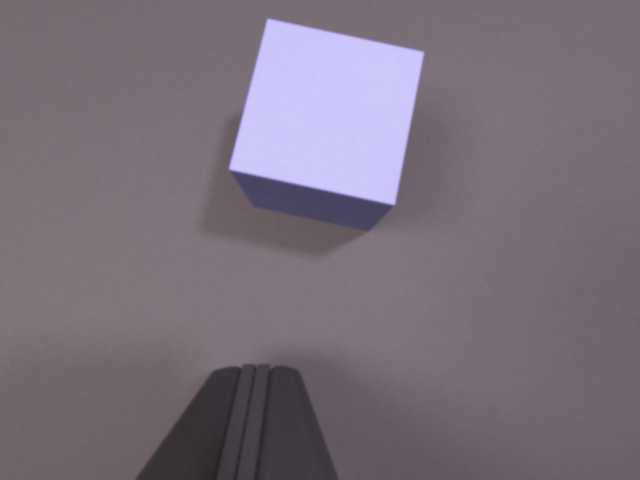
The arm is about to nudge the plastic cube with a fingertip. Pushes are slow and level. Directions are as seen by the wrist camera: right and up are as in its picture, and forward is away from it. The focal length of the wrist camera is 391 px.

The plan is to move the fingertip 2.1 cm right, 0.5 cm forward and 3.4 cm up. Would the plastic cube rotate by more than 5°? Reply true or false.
true

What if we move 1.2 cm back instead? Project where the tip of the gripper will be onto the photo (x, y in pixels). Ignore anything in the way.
[245, 410]

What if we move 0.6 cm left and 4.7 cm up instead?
[226, 130]

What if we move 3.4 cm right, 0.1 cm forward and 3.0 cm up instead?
[435, 221]
